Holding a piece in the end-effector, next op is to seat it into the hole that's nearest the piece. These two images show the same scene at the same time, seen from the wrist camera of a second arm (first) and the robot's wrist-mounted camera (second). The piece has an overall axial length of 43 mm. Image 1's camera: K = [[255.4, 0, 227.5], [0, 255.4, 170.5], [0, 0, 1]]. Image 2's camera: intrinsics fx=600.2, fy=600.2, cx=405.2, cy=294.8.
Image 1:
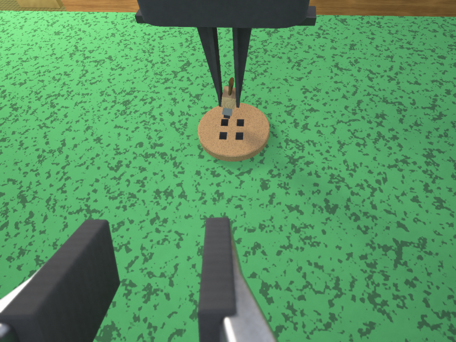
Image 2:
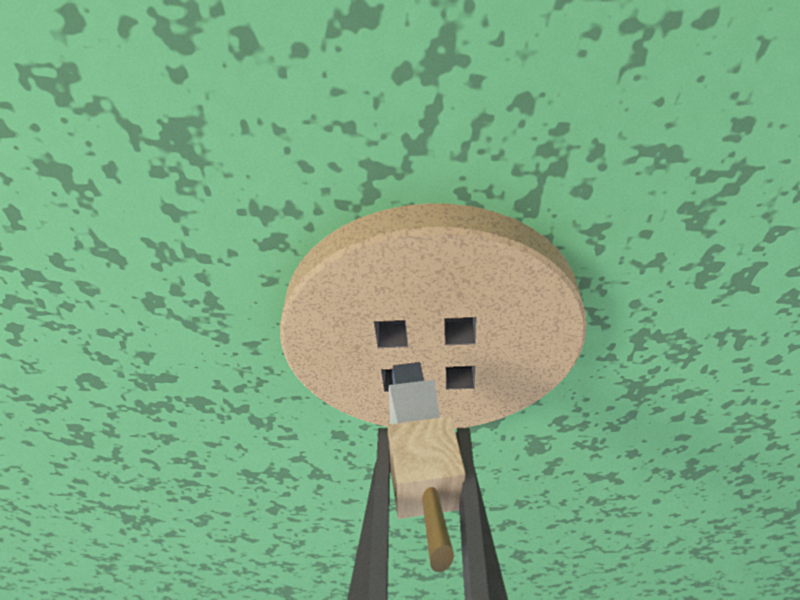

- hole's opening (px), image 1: (224, 122)
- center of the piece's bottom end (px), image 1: (227, 115)
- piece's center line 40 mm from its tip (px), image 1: (231, 84)
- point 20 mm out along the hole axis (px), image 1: (223, 108)
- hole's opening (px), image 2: (391, 334)
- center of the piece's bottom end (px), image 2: (406, 374)
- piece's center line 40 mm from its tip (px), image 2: (439, 545)
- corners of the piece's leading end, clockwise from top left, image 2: (392, 364), (419, 361), (418, 383), (393, 386)
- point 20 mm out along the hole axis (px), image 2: (389, 402)
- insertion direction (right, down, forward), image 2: [0.00, -0.70, 0.71]
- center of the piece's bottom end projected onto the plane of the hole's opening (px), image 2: (406, 336)
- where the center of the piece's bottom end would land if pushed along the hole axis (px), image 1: (227, 123)

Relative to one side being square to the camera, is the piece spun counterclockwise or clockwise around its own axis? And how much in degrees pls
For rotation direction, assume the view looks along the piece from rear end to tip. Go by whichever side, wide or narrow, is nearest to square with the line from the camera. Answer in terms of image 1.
Can't tell exactly from this view: somewhere between 14.0° clockwise and 25.0° counterclockwise. I'd look again from closer, or from another side.

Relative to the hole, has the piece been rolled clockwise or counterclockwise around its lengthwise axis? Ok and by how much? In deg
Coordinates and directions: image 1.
clockwise, 3.7°

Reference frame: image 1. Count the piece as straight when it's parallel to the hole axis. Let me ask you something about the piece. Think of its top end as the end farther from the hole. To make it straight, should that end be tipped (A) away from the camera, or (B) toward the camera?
A

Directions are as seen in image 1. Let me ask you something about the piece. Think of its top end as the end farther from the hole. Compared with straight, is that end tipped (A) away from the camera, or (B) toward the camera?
B

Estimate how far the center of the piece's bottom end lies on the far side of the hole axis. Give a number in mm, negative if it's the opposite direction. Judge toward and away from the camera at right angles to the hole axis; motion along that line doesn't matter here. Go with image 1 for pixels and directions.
-1.6

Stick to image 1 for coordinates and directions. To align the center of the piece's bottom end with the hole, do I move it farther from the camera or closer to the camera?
farther

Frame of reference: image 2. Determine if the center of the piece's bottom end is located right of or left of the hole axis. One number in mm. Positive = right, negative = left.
+3.6
